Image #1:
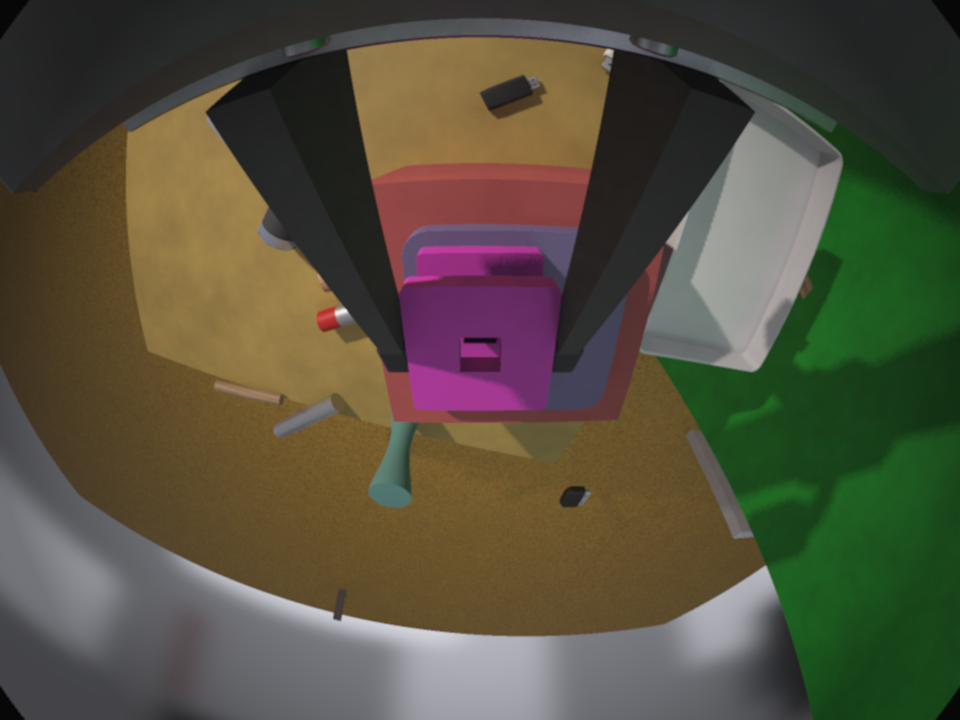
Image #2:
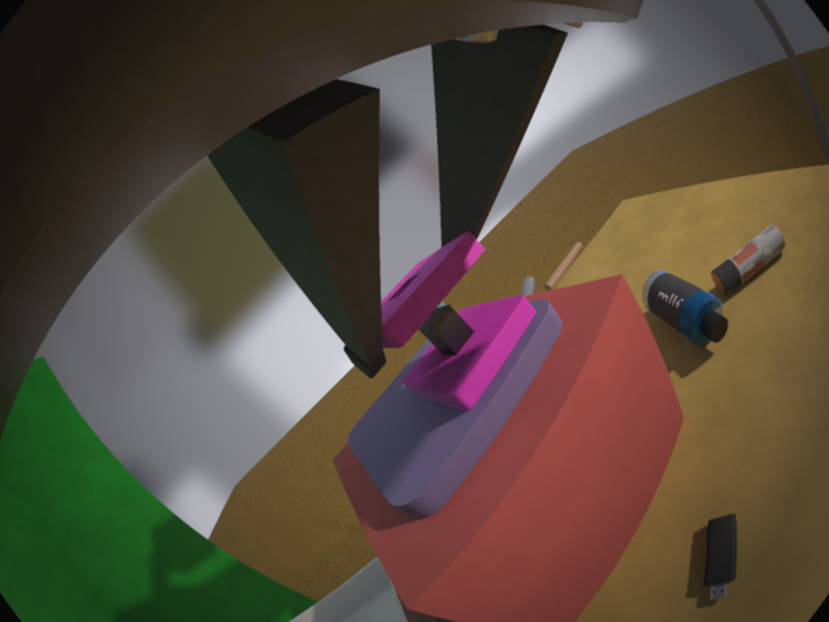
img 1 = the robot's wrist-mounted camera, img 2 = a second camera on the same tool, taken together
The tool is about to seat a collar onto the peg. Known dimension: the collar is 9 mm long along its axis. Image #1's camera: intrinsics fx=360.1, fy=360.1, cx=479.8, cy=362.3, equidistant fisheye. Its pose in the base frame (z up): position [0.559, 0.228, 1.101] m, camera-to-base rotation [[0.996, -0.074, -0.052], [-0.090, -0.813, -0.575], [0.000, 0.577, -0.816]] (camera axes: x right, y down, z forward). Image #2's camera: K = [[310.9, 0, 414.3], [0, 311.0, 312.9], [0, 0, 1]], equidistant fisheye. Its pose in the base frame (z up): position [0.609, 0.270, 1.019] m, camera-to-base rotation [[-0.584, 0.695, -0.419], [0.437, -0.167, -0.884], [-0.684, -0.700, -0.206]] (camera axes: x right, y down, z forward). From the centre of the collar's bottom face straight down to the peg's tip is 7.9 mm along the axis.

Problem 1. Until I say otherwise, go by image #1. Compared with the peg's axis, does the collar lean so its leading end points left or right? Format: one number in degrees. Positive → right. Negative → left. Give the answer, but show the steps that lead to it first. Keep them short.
Leading end at (480,340)
10 mm back along its center line: (480,357)
If it were straight, that would be at (480,357)
The difference has a component of 0.0 px left
At about 3.1 px/mm, that's 0.0 / 3.1 = 0.0 mm
Its tail end leans asin(0.0 / 10) = 0° that way
Answer: 0

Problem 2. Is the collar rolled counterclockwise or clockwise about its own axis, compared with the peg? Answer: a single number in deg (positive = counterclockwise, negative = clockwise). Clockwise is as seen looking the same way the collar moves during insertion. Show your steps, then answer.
Across its leading end, its midline runs from (411,341) to (549,341)
Matched to the peg, that would run from (411,341) to (549,341)
So it's rolled about 0°
Answer: 0

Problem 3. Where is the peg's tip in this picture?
(480,329)

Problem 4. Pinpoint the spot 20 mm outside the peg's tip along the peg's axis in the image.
(480,360)

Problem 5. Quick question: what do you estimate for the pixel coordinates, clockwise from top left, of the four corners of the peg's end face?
(462,314), (497,314), (496,343), (463,343)

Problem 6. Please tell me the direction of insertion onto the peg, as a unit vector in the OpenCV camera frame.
[0.00, -0.58, 0.82]

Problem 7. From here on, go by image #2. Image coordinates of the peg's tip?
(433,317)

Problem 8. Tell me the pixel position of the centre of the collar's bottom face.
(419,303)

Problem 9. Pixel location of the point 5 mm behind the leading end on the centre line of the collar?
(410,294)

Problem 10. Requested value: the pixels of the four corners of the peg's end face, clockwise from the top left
(435,308), (449,304), (430,327), (417,329)

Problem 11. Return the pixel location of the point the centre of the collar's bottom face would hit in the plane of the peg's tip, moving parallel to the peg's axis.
(432,317)

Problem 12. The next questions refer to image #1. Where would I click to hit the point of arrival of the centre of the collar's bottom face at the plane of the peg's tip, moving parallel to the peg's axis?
(480,329)
